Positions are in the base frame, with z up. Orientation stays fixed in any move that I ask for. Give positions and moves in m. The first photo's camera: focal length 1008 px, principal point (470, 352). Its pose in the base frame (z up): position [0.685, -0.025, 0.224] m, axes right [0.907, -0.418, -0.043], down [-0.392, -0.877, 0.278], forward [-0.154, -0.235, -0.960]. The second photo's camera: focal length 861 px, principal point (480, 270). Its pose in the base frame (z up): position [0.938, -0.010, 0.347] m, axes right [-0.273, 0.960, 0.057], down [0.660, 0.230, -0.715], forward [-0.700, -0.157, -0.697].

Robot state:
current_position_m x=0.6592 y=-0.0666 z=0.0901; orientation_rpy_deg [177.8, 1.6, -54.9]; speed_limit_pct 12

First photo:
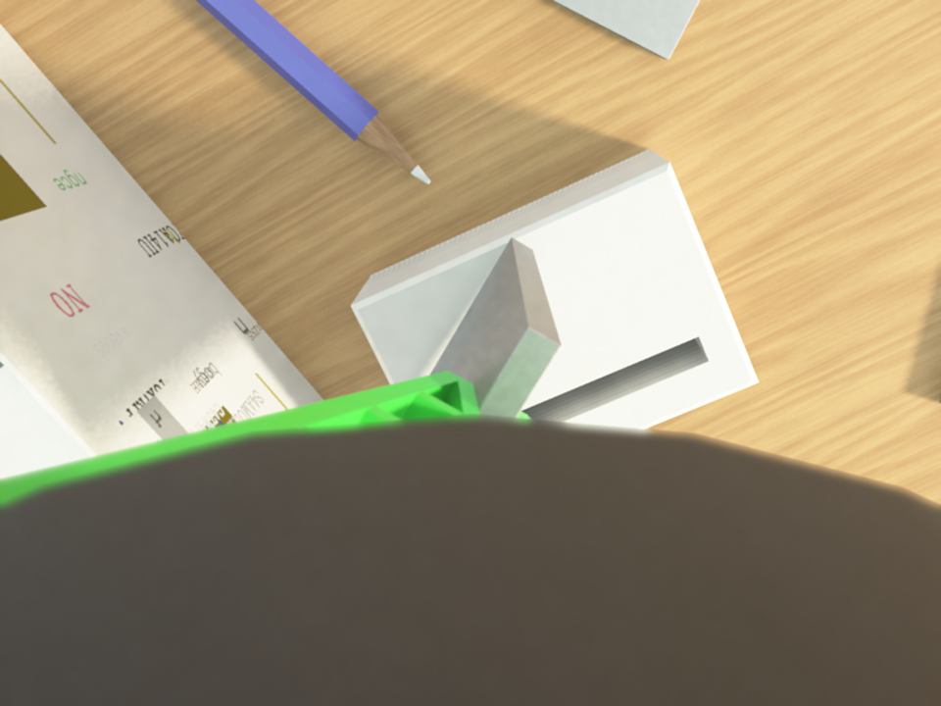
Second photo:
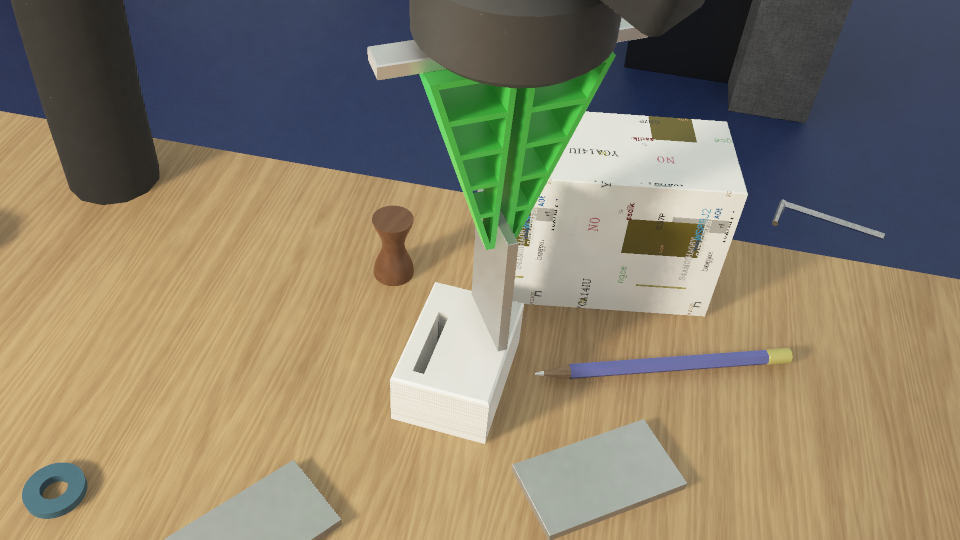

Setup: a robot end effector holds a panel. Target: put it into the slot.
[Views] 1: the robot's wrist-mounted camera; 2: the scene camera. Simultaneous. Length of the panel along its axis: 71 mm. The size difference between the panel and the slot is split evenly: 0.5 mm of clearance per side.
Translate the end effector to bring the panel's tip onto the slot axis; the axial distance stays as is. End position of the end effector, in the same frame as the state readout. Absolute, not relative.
x=0.6792 y=-0.0896 z=0.0901
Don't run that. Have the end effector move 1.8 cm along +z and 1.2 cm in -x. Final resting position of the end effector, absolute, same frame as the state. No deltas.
x=0.6472 y=-0.0666 z=0.1081
